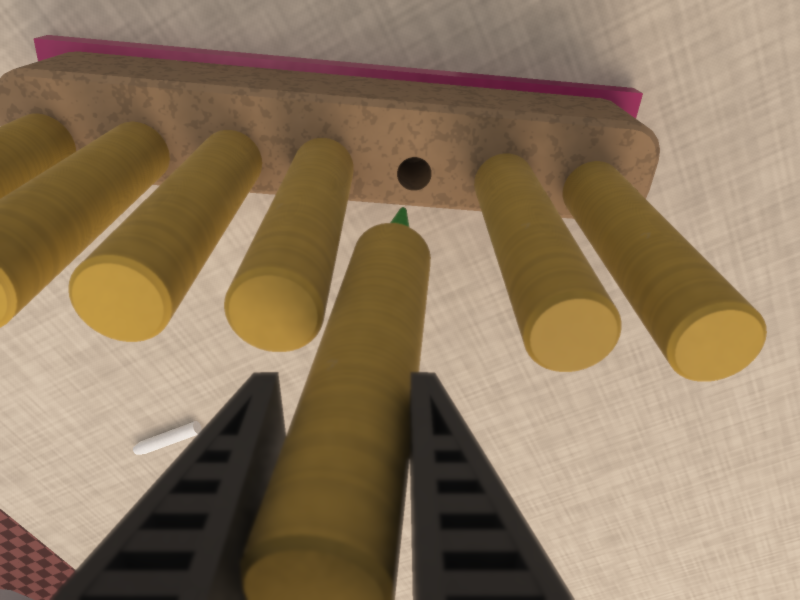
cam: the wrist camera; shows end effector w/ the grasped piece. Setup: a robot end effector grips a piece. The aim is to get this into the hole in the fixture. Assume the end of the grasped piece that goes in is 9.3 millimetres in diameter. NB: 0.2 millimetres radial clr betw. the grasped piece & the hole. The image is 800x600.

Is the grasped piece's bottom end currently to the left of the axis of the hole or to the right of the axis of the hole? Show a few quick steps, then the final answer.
Tip at [403, 210], hole at [414, 174]
Gap along the axis ≈ 20.8 mm
Pushed straight in, it lands at [402, 182]
Its miss has a component of 12.0 px left
Scale that way ≈ 3.56 px/mm
Offset = 12.0 / 3.56 = 3.4 mm
=> left
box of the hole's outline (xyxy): [396, 157, 431, 190]
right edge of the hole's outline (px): [431, 173]
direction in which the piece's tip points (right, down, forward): [0.09, -0.51, 0.86]
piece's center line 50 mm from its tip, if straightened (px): [405, 314]
